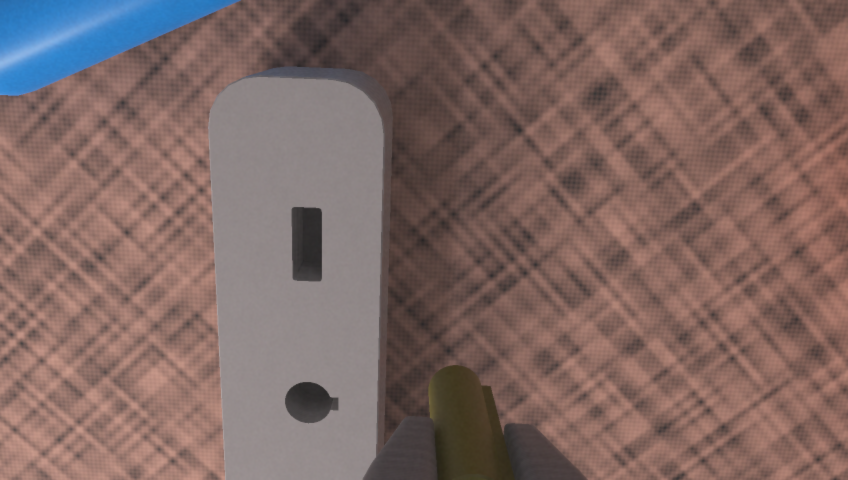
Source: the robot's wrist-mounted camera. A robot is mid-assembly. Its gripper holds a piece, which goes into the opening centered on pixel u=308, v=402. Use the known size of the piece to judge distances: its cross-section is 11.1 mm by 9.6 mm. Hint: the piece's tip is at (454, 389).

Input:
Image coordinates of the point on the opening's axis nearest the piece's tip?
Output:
(286, 469)
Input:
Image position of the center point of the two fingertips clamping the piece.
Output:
(467, 437)
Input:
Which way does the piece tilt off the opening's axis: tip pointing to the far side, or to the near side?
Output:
far side
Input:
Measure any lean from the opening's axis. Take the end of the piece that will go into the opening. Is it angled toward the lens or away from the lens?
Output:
Away from the lens
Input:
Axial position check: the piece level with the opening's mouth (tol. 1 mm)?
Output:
no
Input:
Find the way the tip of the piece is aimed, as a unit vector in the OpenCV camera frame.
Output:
[-0.02, -0.24, 0.97]
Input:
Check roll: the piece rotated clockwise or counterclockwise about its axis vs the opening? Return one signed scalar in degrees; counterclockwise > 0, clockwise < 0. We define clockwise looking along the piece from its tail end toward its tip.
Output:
-3
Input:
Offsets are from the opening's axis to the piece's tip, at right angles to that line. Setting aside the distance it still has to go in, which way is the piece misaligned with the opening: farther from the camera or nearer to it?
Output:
Nearer
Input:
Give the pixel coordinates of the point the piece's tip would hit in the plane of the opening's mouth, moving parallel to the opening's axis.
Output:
(451, 331)
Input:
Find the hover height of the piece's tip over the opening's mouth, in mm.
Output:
24.7
